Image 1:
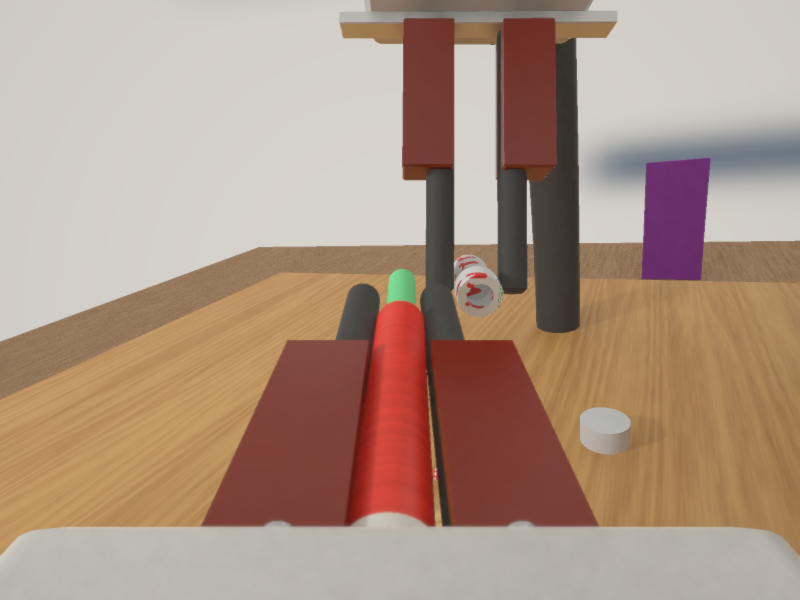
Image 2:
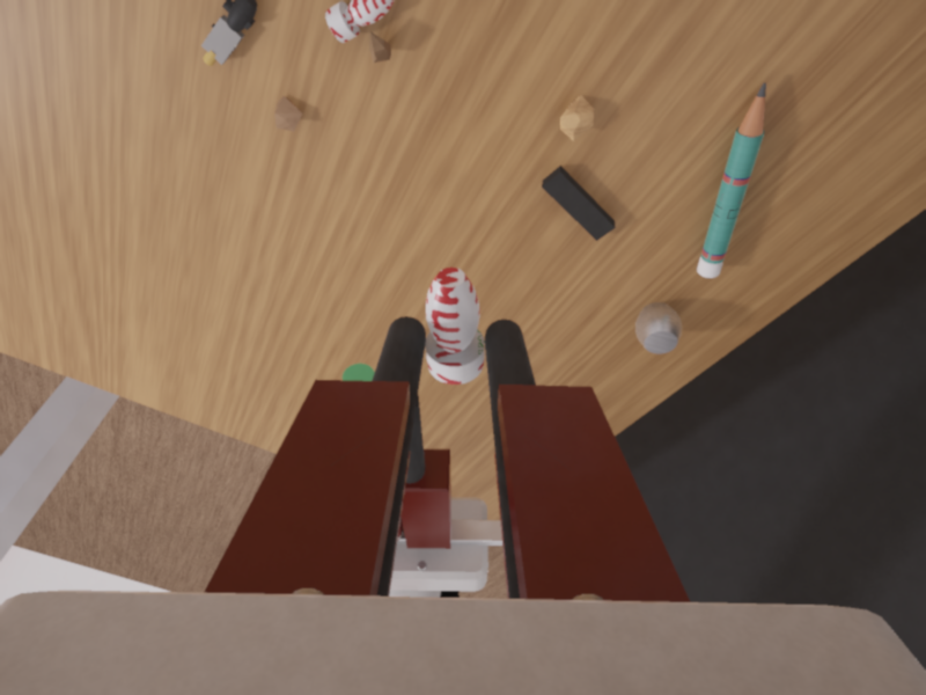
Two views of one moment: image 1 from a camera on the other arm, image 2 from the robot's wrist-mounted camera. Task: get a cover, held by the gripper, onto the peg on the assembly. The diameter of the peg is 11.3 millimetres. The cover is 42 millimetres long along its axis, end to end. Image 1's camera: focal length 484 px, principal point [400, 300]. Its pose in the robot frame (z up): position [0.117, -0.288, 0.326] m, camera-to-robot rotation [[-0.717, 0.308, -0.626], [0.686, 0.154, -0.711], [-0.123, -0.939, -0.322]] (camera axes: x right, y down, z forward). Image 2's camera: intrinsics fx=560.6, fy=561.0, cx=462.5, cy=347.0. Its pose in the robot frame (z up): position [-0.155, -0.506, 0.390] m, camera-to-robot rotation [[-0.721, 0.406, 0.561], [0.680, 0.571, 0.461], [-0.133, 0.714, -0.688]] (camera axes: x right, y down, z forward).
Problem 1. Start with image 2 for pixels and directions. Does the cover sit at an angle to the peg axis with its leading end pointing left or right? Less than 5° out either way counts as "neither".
neither
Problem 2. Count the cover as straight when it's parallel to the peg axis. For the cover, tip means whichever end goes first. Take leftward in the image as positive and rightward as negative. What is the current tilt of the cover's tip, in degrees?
-3°
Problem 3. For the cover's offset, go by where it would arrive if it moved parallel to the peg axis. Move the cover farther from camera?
No
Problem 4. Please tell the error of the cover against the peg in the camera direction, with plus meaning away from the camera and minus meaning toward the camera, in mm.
+2 mm
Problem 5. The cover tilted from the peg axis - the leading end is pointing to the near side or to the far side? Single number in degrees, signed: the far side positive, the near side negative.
1
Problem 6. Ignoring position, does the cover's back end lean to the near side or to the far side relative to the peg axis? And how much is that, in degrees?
near side, 1°
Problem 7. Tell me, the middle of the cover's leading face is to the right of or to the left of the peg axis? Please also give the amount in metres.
right, 0.034 m
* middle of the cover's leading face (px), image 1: [480, 296]
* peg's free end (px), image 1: [402, 281]
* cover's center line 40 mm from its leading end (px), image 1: [465, 264]
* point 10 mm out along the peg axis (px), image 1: [402, 273]
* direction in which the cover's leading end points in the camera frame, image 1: [0.03, 0.41, -0.91]
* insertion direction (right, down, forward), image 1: [-0.02, 0.38, -0.92]
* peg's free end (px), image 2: [358, 375]
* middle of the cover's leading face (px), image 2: [455, 361]
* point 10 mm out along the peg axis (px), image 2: [355, 357]
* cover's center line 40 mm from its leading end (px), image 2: [450, 281]
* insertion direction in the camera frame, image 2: [-0.03, 0.64, 0.76]
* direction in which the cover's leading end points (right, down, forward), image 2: [0.03, 0.62, 0.78]
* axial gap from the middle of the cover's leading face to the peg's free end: 0.001 m
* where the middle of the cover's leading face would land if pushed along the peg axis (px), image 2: [455, 363]
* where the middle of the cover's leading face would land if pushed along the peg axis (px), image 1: [480, 297]
